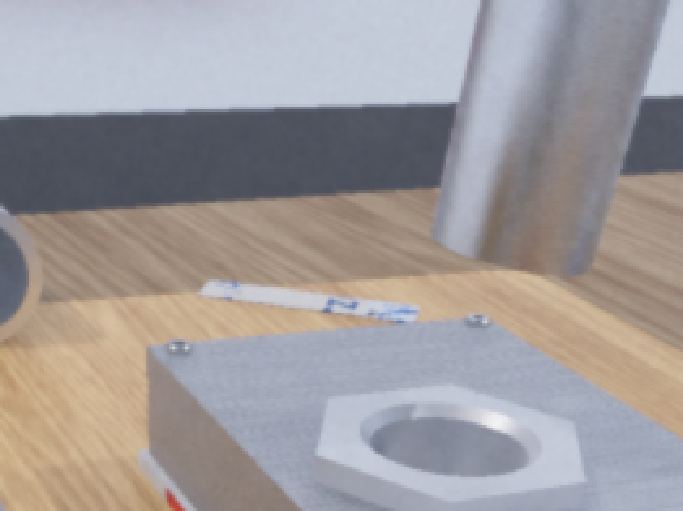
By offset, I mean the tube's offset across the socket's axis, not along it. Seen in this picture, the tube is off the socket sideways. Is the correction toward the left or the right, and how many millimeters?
Toward the left, 5.6 mm
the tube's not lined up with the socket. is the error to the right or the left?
to the right
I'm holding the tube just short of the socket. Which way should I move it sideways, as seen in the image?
Left.
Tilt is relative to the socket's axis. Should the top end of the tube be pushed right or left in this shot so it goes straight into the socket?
Left.
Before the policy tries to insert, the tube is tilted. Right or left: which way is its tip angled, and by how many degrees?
Left, 6 degrees
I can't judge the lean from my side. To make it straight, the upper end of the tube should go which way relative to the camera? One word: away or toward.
toward
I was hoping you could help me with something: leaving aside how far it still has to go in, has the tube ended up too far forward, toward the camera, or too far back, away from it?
back
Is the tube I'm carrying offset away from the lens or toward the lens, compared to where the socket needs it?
It's offset away from the lens.
